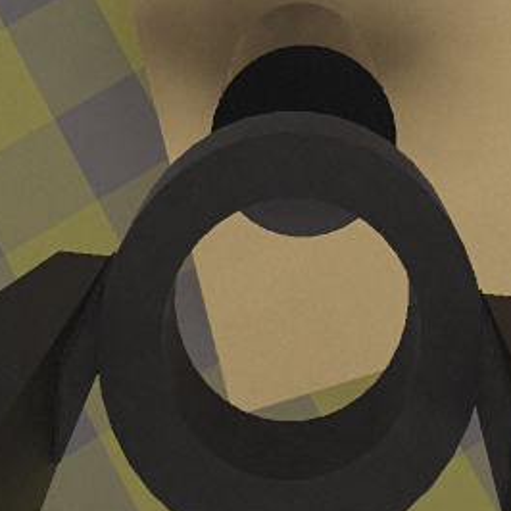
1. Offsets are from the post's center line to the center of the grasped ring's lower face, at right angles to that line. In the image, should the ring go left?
No
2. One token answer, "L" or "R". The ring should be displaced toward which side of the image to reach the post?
R
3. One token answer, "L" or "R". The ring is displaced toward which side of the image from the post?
L
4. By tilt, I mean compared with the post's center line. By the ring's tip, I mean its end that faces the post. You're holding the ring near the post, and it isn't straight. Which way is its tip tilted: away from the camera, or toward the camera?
away
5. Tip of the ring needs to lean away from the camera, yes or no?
No
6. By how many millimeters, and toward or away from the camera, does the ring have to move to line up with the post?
13.2 mm toward the camera.
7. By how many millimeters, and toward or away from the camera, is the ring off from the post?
13.2 mm away from the camera.
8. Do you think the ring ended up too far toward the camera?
No
